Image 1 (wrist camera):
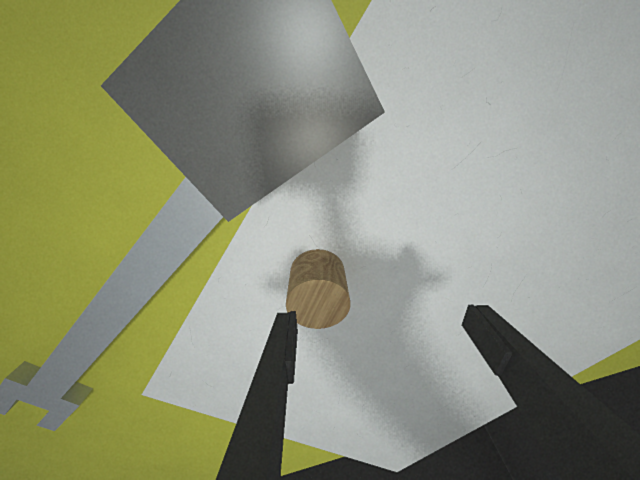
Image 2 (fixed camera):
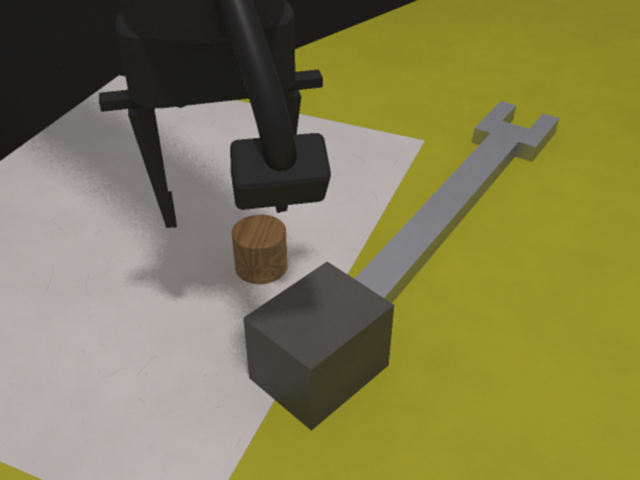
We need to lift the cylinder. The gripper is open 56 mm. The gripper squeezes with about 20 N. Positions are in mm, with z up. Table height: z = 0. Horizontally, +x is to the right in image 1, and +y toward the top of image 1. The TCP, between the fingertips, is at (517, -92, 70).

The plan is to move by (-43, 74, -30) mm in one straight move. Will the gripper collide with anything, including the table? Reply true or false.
true

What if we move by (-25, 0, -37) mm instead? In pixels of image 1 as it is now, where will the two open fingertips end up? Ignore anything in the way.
(247, 260) and (368, 256)

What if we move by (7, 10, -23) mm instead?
(315, 256) and (455, 251)

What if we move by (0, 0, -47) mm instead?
(302, 249) and (413, 244)

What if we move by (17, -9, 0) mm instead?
(345, 337) and (502, 331)

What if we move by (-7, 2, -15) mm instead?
(281, 286) and (427, 281)

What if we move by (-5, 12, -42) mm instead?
(290, 232) and (411, 227)

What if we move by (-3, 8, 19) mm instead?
(278, 353) and (498, 345)
